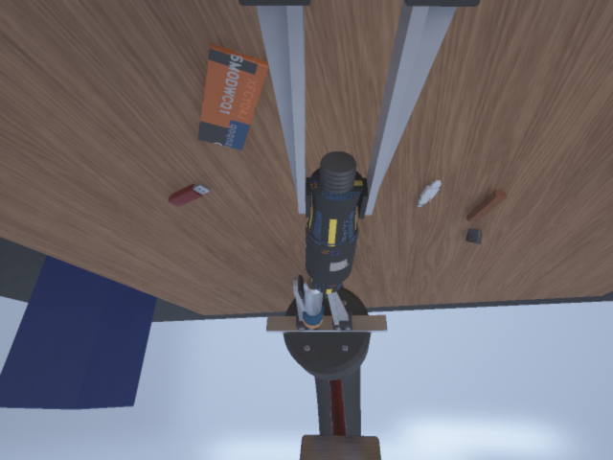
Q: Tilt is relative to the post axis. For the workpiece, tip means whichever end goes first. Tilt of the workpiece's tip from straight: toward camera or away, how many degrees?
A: Toward, 10°
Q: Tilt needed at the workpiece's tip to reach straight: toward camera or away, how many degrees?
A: Away, 10°
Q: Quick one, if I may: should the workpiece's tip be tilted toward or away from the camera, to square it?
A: Away
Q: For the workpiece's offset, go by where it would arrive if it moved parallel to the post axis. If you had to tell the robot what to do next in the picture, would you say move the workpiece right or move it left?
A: I'd say move it left.
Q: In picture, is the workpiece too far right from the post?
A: Yes
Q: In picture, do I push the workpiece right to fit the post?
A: No
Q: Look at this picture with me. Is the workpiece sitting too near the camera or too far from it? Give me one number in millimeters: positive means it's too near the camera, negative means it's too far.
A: -1.0 mm
